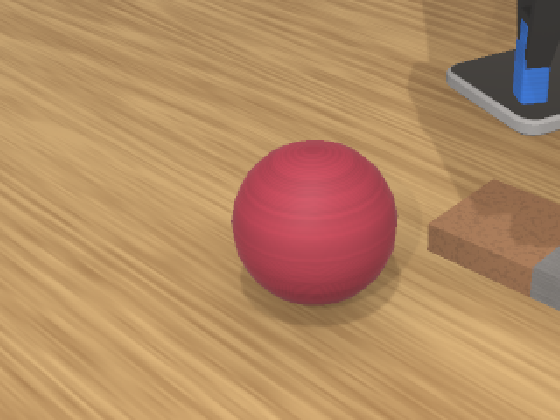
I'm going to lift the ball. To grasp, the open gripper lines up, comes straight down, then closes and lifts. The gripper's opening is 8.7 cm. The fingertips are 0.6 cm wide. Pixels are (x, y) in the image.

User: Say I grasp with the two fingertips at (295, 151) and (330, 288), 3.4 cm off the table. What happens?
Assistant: It's held firmly, and lifts cleanly.
